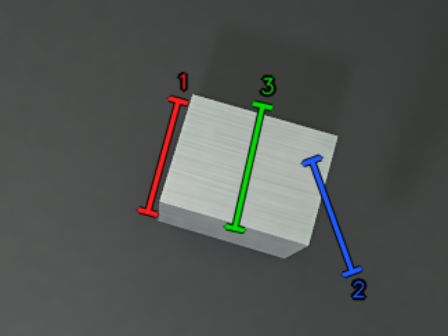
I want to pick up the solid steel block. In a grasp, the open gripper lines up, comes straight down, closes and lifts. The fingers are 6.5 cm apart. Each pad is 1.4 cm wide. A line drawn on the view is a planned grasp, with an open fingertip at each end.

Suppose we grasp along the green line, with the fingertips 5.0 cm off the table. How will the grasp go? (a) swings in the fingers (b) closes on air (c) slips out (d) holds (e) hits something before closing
b
